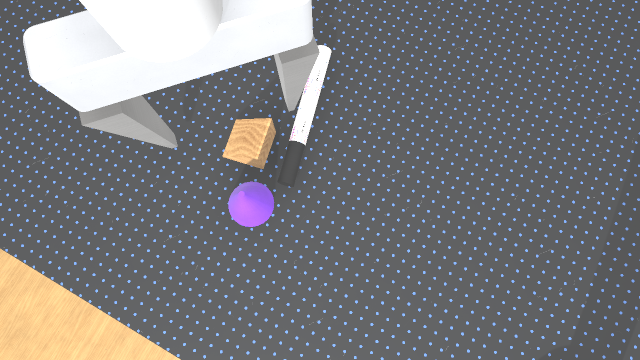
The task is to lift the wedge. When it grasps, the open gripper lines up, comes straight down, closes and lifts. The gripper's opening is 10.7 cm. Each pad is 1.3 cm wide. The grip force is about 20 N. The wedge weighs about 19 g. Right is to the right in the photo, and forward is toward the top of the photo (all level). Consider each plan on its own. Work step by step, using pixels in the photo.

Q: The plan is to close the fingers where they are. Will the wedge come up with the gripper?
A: Open fingertips: [176, 140] and [286, 105]
Their height above the table: 1.5 cm
Way in: clear.
The fingers overlap it by 0.8 cm from their tips.
They only catch its edge, so the first finger pushes it aside.
Answer: No

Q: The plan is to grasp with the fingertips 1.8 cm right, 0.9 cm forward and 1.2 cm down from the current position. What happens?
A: Open fingertips: [199, 135] and [306, 102]
Their height above the table: 0.3 cm
Way in: a finger hits the marker at [307, 101].
Answer: A finger hits the marker on the way in.

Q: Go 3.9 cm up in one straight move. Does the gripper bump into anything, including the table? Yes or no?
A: Path of the gripper's tip: [232, 123] to [222, 106]
Height above the table: 1.5 cm to 5.4 cm
Nothing is in the way.
Answer: No
